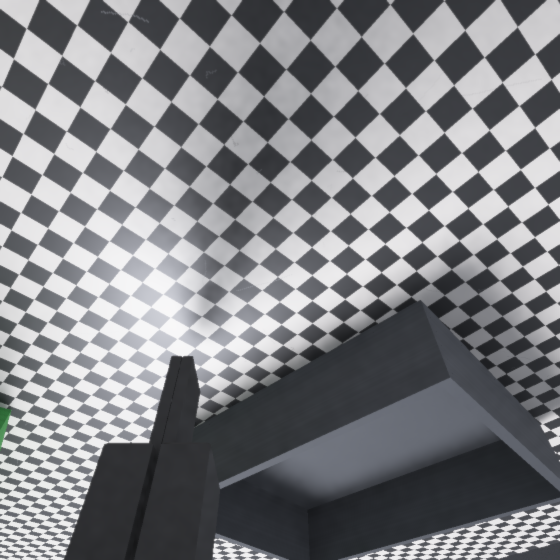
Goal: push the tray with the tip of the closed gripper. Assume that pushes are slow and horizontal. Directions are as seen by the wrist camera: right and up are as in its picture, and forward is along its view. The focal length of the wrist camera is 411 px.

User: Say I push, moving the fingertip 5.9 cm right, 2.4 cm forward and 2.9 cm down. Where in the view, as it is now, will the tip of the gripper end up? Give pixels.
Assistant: [339, 429]

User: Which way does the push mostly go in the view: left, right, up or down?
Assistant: right

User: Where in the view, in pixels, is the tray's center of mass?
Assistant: [350, 454]

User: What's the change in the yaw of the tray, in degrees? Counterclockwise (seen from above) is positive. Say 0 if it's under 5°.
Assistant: -10

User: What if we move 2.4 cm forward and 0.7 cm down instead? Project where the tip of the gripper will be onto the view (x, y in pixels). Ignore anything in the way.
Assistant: [199, 376]

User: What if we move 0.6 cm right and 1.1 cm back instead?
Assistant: [196, 380]
